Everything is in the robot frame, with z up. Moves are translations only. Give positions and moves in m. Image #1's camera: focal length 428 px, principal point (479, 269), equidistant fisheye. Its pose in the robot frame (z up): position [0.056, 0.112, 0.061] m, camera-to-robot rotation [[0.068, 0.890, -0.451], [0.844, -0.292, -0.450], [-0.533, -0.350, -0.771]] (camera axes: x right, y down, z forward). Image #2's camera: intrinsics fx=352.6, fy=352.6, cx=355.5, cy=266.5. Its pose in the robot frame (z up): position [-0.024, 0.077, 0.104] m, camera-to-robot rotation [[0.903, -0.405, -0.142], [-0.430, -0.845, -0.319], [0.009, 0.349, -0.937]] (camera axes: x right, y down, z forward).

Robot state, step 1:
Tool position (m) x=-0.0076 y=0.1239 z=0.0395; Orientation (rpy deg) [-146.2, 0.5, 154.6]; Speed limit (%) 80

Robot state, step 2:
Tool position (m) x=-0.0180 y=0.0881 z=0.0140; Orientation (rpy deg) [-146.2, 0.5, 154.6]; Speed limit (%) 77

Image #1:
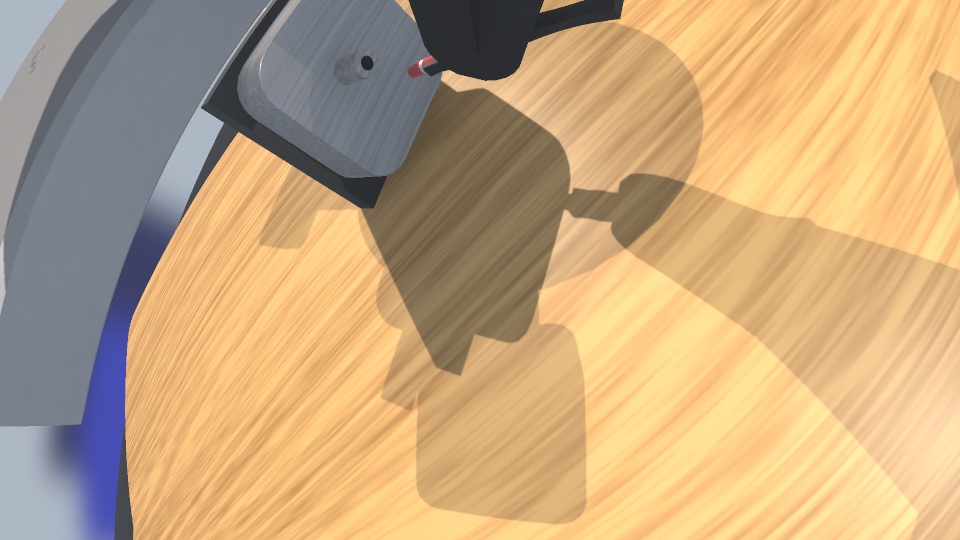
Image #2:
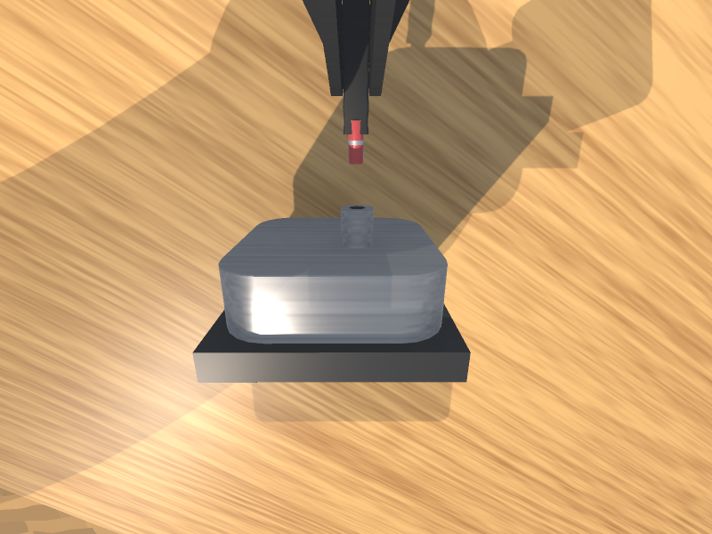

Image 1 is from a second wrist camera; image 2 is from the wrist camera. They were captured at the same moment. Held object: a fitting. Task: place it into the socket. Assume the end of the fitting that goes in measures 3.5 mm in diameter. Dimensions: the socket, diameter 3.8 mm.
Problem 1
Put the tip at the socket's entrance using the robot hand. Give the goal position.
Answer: x=-0.0219 y=0.0794 z=0.0209
